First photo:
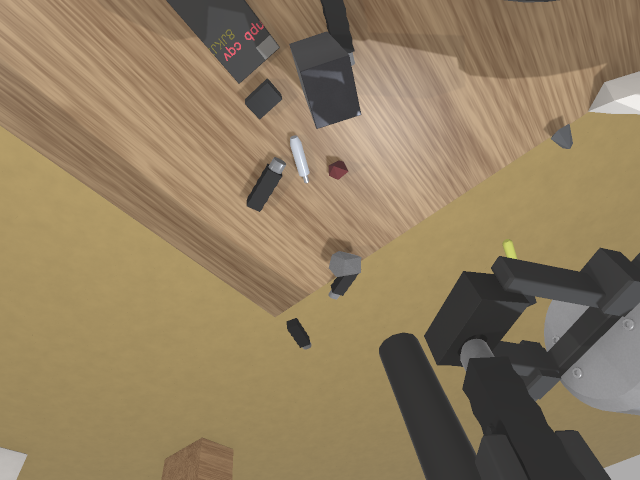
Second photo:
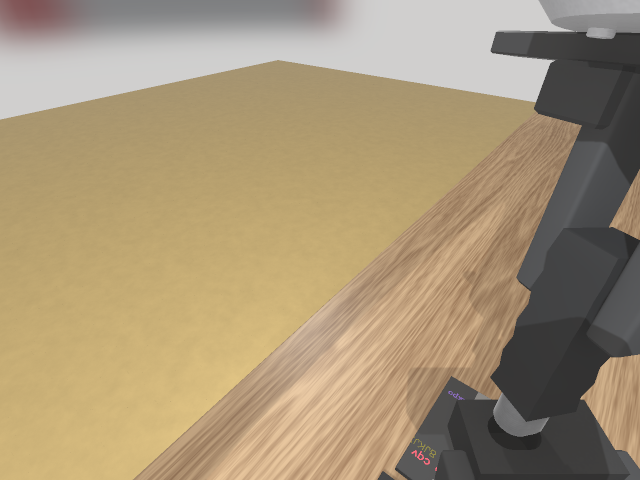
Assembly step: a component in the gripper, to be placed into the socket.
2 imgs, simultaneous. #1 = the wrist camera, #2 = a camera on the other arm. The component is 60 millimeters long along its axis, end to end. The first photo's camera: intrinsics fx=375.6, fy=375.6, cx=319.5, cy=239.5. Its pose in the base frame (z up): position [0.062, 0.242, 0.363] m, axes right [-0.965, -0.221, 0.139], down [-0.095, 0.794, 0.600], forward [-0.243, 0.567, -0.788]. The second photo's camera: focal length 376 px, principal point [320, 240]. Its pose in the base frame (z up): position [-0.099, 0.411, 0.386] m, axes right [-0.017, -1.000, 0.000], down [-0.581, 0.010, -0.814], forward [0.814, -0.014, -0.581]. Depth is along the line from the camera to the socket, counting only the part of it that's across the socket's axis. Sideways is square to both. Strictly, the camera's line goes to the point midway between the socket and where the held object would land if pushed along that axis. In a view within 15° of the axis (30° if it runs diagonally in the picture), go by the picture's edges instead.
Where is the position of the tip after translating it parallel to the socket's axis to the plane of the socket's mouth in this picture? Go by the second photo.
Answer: [513, 425]

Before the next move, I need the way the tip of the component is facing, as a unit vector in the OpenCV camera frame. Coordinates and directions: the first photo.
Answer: [-0.04, -0.48, 0.87]

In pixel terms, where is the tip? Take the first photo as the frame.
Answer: [473, 351]

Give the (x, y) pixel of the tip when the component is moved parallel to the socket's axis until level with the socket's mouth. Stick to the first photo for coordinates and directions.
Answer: [469, 345]

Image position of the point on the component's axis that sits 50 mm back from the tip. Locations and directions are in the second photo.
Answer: [594, 279]

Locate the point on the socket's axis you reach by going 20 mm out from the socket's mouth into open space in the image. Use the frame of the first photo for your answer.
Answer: [496, 389]

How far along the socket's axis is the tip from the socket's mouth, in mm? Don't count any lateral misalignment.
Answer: 3 mm

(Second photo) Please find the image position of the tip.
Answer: [517, 419]

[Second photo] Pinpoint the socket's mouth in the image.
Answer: [514, 431]

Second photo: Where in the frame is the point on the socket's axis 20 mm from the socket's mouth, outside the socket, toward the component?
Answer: [536, 392]

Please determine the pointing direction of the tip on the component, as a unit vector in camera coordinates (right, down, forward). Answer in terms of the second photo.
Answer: [-0.12, 0.88, 0.47]

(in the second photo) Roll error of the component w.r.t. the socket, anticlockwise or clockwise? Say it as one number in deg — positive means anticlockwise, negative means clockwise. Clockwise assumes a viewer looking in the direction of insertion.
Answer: 15

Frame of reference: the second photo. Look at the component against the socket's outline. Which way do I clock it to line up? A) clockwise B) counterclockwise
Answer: A

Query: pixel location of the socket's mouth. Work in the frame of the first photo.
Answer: [472, 346]

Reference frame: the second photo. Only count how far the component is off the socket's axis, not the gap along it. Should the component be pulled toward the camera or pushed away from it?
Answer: pulled

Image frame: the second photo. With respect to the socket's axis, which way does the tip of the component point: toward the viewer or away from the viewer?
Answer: Toward

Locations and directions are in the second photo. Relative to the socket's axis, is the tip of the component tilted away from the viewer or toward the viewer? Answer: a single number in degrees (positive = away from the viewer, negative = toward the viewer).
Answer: -10

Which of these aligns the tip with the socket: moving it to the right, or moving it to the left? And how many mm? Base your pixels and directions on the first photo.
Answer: Right, 1 mm

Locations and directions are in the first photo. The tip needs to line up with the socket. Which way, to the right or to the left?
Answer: Right
